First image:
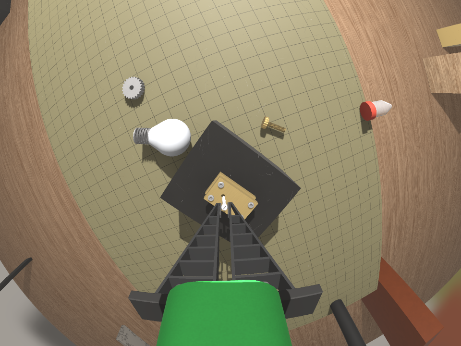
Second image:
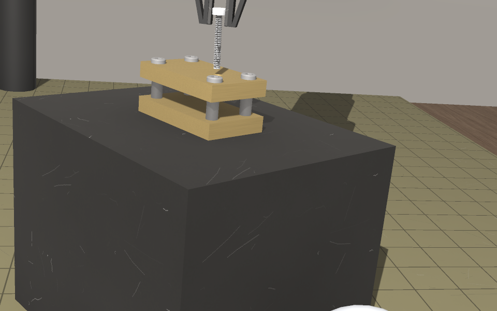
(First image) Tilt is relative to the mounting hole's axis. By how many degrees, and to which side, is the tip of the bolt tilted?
2° to the left
